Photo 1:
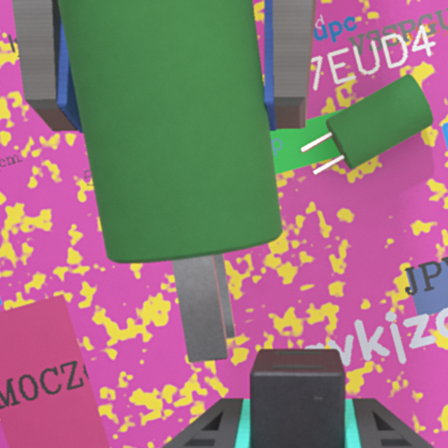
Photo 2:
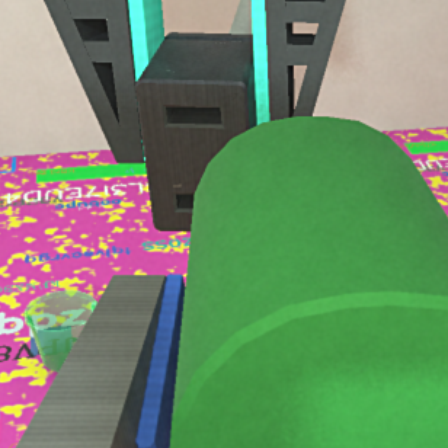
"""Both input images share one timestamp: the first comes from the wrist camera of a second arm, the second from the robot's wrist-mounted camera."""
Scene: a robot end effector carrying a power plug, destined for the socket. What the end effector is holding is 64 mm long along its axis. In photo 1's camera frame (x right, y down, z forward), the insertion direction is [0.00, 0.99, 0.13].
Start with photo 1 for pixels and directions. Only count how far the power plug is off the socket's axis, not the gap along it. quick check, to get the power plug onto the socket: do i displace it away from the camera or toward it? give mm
toward the camera, 3.2 mm

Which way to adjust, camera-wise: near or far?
Near.

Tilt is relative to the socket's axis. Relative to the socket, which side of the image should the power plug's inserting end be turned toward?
Left

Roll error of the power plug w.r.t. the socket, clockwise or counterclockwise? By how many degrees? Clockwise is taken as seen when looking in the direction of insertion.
0°

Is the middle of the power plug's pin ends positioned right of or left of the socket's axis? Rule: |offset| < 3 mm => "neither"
Left

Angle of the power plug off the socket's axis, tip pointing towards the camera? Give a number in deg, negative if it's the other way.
-6

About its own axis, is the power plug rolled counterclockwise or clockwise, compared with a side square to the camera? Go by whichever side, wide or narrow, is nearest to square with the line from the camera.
Clockwise
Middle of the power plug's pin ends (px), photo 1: [213, 349]
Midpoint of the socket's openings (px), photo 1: [298, 359]
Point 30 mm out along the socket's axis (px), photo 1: [298, 172]
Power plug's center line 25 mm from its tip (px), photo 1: [189, 199]
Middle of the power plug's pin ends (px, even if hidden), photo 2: [301, 181]
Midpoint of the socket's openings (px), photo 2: [197, 161]
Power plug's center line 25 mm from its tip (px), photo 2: [318, 254]
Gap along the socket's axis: 1.2 mm
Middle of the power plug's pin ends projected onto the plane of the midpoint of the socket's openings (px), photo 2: [301, 177]
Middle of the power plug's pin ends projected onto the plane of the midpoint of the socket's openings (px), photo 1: [213, 356]
